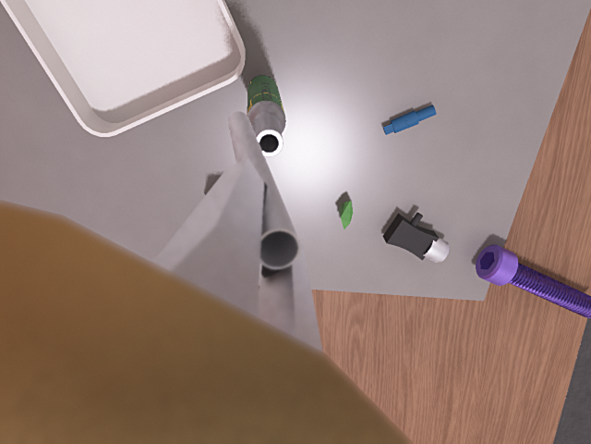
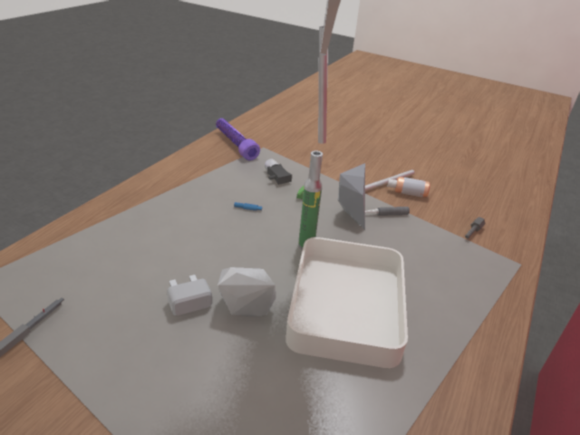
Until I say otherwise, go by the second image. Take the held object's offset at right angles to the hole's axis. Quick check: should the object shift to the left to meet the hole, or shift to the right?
It should shift to the left.

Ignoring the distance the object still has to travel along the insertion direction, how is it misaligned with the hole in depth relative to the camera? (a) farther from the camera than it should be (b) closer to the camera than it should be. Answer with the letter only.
b

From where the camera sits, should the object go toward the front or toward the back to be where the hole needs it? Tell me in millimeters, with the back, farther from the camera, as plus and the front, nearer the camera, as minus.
+20.2 mm

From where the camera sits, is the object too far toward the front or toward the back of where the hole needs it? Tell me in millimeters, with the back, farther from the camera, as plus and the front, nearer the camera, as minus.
-20.2 mm

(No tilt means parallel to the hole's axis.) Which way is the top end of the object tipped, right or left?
It's tipped left.

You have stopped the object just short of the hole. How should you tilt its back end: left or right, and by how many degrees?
Right, 6°
